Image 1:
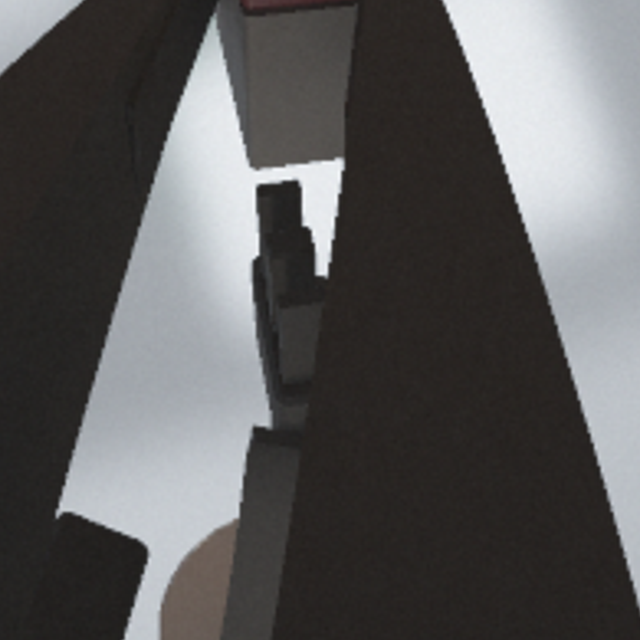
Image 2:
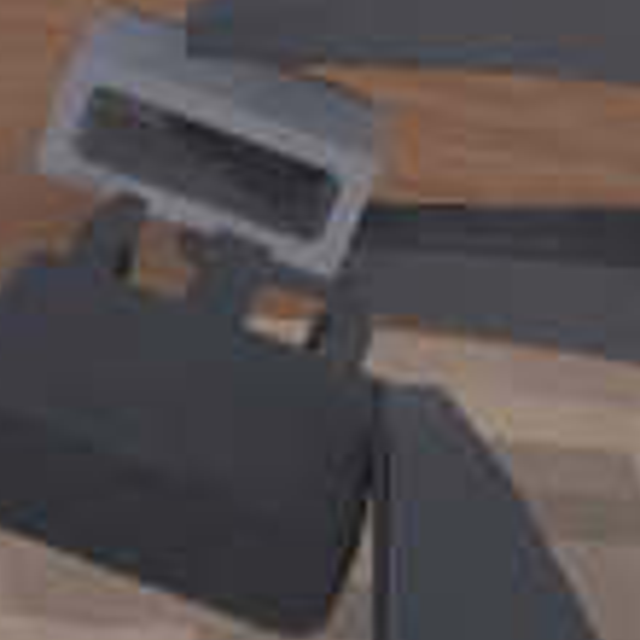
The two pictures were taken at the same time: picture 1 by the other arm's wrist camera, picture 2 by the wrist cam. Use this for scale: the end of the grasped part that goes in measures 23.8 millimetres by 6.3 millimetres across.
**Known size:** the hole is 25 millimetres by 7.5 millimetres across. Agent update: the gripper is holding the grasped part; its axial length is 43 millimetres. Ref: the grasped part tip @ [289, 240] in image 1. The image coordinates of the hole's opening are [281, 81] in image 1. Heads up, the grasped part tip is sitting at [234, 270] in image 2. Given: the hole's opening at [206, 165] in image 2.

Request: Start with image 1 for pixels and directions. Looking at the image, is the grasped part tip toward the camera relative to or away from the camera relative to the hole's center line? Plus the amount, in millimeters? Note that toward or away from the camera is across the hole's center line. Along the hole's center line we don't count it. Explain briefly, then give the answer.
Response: Image 1: tip at [289, 240], hole at [281, 81]
Image 2: tip at [234, 270], hole at [206, 165]
Let g be the gap along the axis, d the offset away from image 1's camera, and s the offset to the right in image 1
s ≈ 0.8 mm
In image 1 it looks 21.4 mm out along the axis: 0.78 g - 0.62 d = 21.4
In image 2 it looks 4.5 mm across the axis (right is positive): -1.0 d + 0.1 s = 4.5
Solving: g = 23.9 mm, d = -4.4 mm
=> 4.4 mm toward
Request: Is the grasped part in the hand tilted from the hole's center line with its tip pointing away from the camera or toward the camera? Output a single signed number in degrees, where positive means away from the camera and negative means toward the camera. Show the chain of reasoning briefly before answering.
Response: Tip at [289, 240]
30 mm back along its center line: [294, 356]
If it were straight, that would be at [291, 370]
The difference has a component of 13.2 px away from the camera
At about 5.12 px/mm, that's 13.2 / 5.12 = 2.6 mm
Its back end leans asin(2.6 / 30) = 5° that way, so its tip points toward the camera
=> -5
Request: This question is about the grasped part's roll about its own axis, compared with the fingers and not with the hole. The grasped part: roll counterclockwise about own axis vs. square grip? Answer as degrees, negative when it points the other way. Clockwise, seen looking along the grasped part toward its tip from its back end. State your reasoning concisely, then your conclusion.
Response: Across its tip, its midline runs from [266, 244] to [313, 237]
Square in the fingers, that would run from [266, 237] to [313, 243]
So it's rolled about 20° clockwise
=> -20
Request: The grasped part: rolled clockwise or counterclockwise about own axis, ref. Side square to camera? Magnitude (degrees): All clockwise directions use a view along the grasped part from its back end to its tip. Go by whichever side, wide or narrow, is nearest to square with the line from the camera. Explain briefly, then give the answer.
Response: Across its tip, its midline runs from [266, 244] to [313, 237]
Square to the camera, that would run from [266, 241] to [313, 239]
So it's rolled about 8° clockwise
=> 8° clockwise
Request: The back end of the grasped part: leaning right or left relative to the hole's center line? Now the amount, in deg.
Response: 1° right
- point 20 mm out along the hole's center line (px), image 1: [283, 197]
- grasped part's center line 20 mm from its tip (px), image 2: [190, 366]
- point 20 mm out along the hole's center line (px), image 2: [185, 235]
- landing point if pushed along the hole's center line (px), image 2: [251, 182]
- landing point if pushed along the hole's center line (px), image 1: [288, 104]
